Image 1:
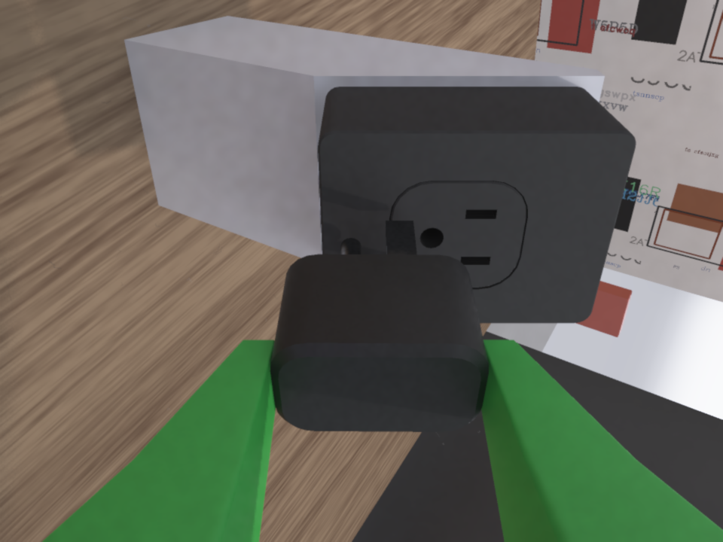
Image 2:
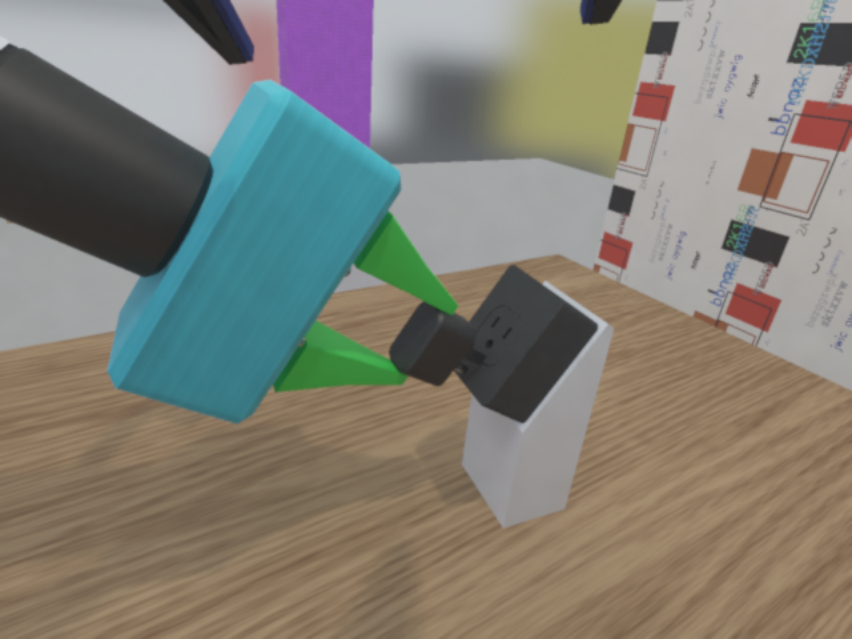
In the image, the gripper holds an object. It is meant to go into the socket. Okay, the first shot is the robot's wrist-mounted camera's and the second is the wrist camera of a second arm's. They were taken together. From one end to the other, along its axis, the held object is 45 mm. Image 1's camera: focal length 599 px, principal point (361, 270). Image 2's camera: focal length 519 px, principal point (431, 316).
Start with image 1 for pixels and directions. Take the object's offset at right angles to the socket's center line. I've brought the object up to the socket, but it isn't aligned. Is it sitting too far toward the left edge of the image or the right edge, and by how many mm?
The left edge, 18.8 mm
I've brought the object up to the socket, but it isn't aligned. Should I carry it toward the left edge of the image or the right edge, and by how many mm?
The right edge, 18.8 mm
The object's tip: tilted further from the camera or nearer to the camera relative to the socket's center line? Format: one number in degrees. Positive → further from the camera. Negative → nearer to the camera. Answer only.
-5
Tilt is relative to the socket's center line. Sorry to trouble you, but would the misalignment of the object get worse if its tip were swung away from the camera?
No
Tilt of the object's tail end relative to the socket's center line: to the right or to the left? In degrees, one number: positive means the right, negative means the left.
-1
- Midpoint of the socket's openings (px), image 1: (456, 238)
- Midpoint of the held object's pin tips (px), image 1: (376, 245)
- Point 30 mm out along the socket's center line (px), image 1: (476, 315)
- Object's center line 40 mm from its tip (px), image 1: (378, 374)
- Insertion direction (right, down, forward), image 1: [0.00, -0.55, 0.84]
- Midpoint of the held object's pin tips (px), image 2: (471, 361)
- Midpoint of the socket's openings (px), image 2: (495, 335)
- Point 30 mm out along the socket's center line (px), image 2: (457, 313)
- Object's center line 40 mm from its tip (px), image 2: (420, 338)
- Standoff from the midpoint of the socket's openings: 2.8 mm
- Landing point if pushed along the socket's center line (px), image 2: (475, 363)
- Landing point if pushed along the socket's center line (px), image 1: (376, 239)
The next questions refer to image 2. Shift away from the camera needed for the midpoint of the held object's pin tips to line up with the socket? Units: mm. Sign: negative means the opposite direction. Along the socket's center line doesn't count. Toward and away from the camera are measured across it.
-3.9
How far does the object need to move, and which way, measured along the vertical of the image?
18.7 mm toward the top
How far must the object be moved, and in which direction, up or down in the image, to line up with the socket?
18.7 mm up
